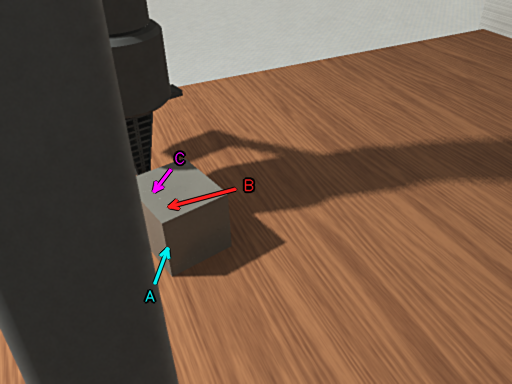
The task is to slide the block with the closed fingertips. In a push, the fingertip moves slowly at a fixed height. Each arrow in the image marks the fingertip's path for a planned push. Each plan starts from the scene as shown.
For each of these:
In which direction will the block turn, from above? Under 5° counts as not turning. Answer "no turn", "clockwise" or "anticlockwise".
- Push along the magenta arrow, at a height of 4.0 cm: anticlockwise
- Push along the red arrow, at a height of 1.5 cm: anticlockwise
